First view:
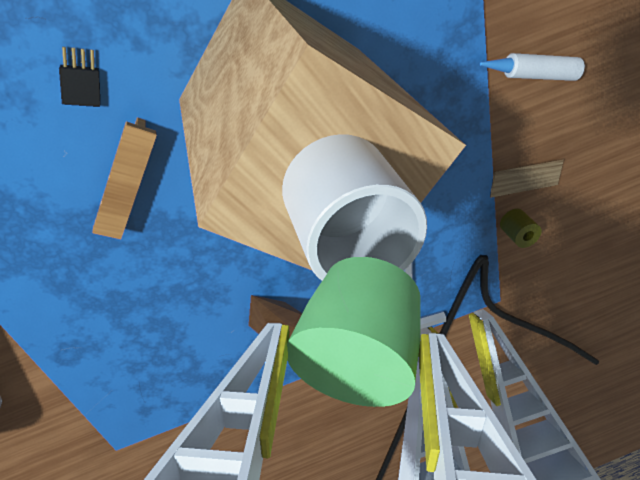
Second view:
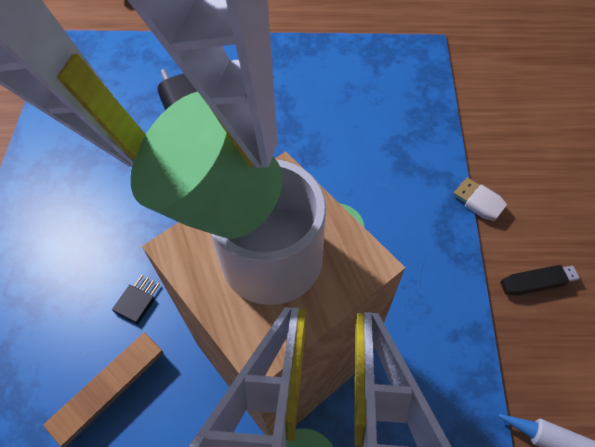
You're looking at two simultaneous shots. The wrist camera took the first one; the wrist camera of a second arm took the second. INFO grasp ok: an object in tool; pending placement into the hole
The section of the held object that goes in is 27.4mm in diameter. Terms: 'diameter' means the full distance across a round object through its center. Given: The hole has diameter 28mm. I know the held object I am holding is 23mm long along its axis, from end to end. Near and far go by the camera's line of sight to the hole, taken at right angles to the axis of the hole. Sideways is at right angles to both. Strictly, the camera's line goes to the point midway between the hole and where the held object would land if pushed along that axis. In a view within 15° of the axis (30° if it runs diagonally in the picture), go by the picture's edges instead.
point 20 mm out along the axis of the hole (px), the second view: [260, 162]

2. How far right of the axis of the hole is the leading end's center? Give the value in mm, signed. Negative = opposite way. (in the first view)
-5.2

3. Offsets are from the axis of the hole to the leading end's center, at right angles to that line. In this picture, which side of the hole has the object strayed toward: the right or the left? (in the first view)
It has strayed toward the left.
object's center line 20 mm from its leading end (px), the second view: [186, 154]

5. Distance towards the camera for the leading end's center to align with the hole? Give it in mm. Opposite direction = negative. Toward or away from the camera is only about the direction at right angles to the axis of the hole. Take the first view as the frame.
3.7

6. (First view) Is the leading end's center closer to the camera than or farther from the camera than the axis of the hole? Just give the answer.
farther
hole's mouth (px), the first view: [368, 241]
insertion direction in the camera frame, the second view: [0.01, 0.50, 0.86]
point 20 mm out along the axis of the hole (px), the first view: [397, 290]
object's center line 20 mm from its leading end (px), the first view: [351, 358]
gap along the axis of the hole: 12.8 mm
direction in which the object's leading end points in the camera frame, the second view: [0.56, 0.40, 0.73]
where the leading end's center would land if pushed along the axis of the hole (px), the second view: [248, 220]

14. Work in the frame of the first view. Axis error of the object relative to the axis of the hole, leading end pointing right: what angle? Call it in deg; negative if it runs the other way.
33
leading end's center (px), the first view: [372, 290]
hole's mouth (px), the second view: [265, 206]
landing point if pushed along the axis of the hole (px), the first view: [356, 260]
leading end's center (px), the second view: [243, 194]
